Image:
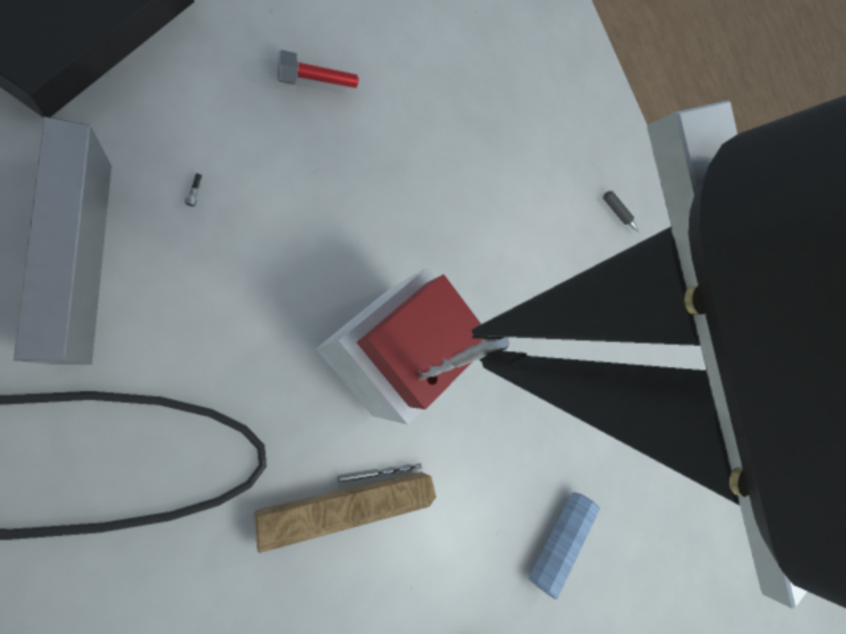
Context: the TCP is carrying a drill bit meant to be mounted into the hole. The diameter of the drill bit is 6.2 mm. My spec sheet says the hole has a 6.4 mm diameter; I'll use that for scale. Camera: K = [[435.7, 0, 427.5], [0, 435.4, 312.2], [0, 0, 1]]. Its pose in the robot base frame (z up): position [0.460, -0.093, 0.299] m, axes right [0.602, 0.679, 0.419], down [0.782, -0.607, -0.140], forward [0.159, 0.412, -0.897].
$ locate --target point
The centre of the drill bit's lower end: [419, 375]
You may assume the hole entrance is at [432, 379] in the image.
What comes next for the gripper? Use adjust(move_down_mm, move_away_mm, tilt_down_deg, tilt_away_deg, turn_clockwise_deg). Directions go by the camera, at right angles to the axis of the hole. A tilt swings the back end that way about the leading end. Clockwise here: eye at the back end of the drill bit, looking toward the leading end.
adjust(2.0, 8.3, 7, 3, 0)
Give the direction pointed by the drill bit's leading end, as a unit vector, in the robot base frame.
[0.14, -0.04, -0.99]
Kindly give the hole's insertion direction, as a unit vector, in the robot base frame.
[0.00, 0.00, -1.00]
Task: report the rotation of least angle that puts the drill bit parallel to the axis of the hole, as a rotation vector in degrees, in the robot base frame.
[2, 8, 0]
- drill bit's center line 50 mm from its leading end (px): [460, 358]
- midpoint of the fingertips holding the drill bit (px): [485, 344]
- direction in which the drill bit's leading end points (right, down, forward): [-0.36, 0.27, 0.89]
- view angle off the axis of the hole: 25 degrees
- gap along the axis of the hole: 1.5 mm
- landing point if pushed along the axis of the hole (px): [418, 375]
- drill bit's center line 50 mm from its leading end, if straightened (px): [467, 374]
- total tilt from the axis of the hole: 8 degrees
